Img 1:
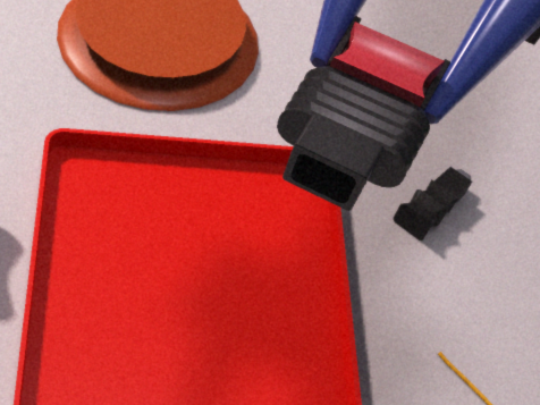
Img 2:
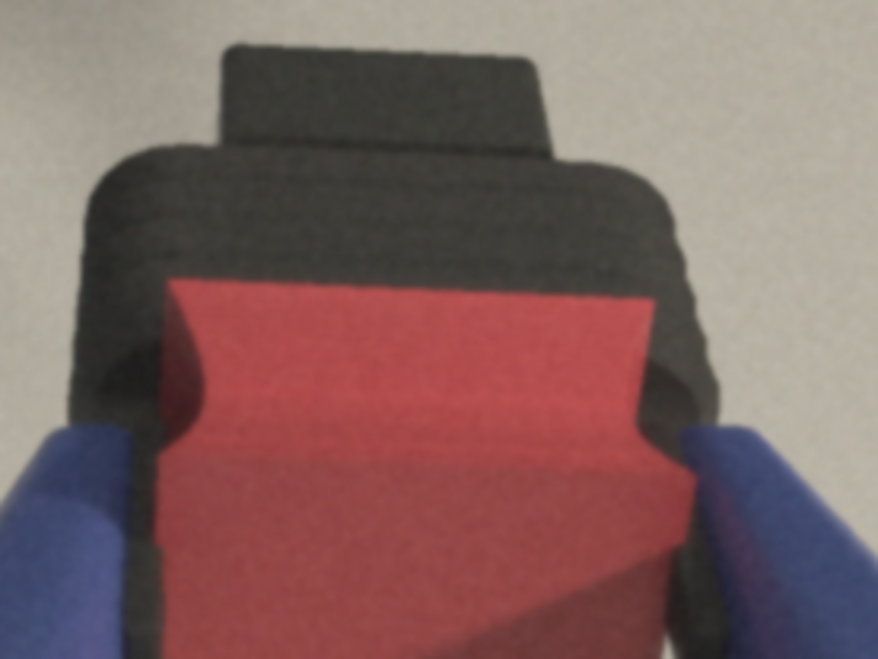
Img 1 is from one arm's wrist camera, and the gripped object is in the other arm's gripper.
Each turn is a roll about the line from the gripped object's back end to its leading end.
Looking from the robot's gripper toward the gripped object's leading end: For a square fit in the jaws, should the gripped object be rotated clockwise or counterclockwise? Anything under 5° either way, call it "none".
none
